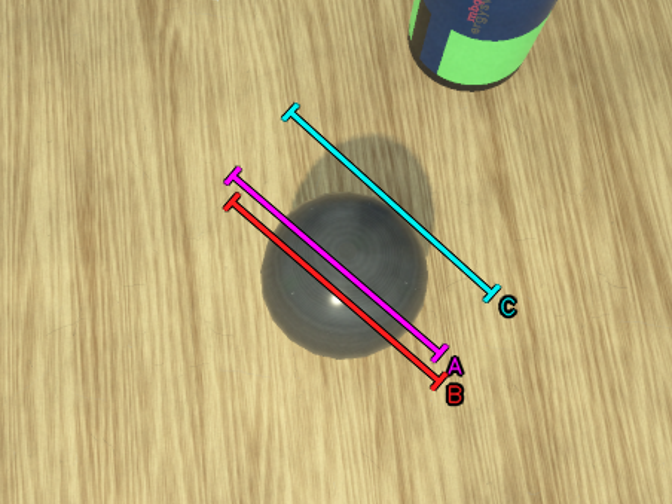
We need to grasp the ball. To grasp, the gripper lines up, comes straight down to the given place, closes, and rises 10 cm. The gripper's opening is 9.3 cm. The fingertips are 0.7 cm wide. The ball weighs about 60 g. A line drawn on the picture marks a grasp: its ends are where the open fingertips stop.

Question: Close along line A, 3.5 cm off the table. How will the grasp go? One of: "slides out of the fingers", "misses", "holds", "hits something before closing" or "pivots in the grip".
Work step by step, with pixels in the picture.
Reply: Open fingertips: (232, 175) and (439, 353)
Way in: clear.
The fingers overlap it by 2.2 cm from their tips.
Width at the pads: 5.5 cm
Once gripped, the pads press on it about 10° from head-on.
Weight: about 60 g
Center of mass: (344, 276), 0.1 cm horizontally from the middle of where it's gripped
The pads can hold that.
Answer: holds
